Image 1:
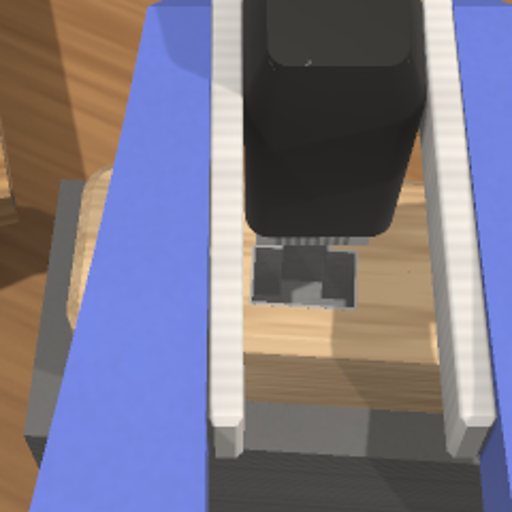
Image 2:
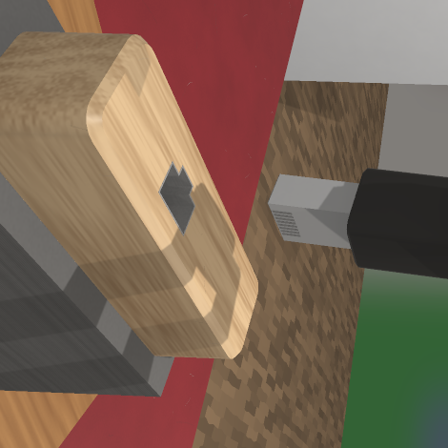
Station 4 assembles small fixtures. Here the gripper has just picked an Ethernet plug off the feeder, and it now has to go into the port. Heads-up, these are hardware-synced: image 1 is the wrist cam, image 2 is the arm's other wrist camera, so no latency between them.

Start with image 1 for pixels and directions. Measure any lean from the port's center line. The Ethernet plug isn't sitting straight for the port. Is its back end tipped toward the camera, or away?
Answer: Toward
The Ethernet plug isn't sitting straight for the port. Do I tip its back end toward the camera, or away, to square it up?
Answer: Away
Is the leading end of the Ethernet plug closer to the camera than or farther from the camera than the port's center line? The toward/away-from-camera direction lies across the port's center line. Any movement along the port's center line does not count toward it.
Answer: closer
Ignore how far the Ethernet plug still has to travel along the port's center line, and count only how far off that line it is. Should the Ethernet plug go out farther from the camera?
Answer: Yes
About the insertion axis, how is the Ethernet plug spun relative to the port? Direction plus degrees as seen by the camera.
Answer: CCW 4°
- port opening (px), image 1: (304, 277)
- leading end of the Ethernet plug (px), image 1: (311, 216)
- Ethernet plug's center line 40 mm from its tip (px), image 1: (330, 55)
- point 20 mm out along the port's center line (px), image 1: (311, 203)
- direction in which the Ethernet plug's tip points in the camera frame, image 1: [0.01, 0.43, 0.90]
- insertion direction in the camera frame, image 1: [0.00, 0.53, 0.85]
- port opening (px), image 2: (177, 199)
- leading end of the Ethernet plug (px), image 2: (280, 207)
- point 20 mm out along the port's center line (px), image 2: (285, 203)
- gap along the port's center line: 19 mm
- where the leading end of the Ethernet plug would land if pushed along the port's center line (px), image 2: (176, 204)
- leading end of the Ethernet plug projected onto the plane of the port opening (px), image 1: (304, 286)
